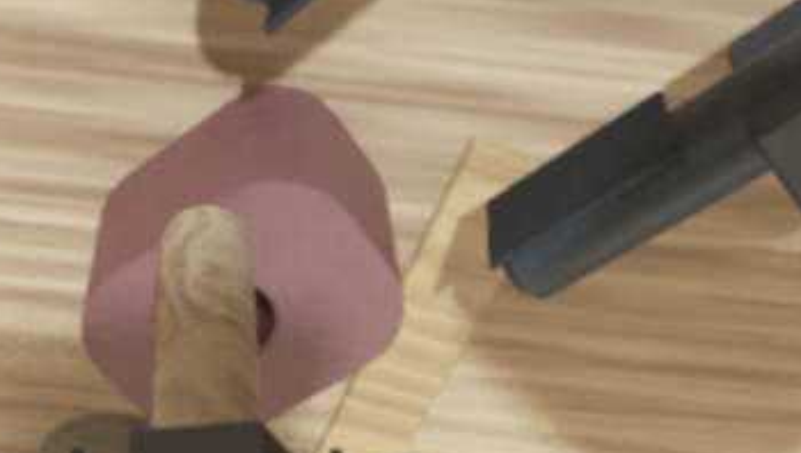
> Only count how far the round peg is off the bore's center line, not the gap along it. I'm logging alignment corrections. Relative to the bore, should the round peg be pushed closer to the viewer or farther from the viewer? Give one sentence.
It should be pushed farther from the viewer.
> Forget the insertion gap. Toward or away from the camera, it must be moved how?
Away from the camera
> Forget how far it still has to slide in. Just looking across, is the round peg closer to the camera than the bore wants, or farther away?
closer
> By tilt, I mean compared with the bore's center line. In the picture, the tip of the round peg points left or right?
left
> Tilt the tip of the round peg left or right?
Right
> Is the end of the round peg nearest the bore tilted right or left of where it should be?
left
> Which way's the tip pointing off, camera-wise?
Toward the camera.
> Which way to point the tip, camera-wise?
Away from the camera.
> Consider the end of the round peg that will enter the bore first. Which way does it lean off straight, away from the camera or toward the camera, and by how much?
Toward the camera, 2.4°
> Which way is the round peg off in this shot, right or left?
It's off to the left.
